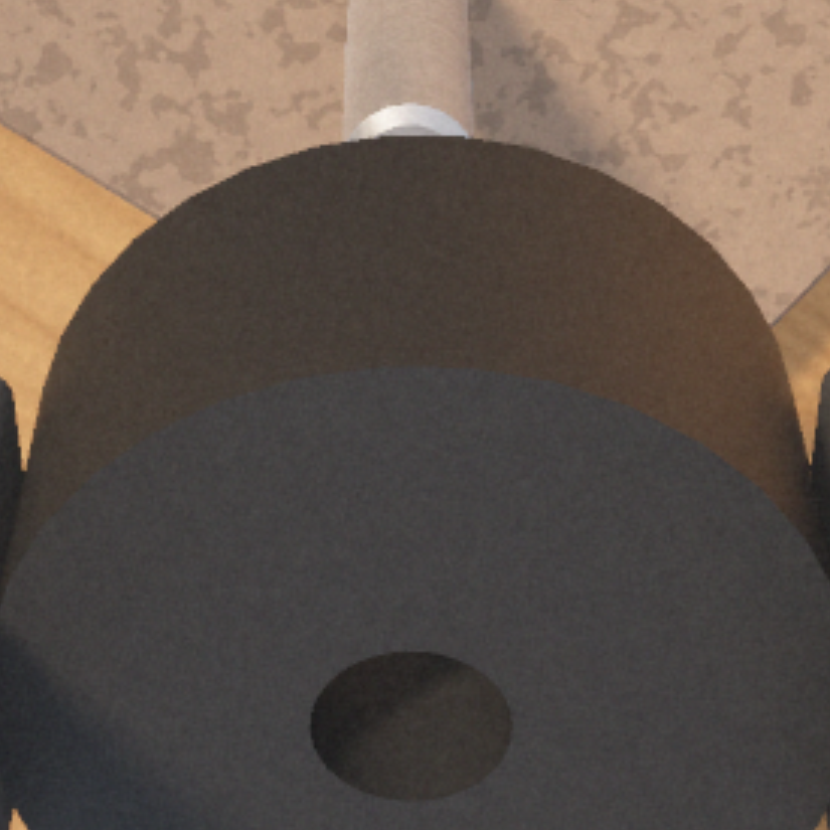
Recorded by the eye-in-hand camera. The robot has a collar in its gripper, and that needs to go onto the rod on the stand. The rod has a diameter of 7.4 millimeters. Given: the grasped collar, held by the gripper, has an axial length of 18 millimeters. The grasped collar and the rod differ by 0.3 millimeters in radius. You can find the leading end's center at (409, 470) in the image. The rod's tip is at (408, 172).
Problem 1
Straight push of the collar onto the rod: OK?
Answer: Yes. It's lined up and straight, so guide it straight on.
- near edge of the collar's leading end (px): (408, 131)
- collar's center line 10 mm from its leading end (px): (410, 608)
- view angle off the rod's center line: 28.3°
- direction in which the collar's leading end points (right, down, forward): [0.09, -0.62, 0.78]
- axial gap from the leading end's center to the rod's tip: 28.7 mm
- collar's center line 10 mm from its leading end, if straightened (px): (410, 607)
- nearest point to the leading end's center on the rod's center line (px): (409, 474)
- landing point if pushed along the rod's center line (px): (408, 168)
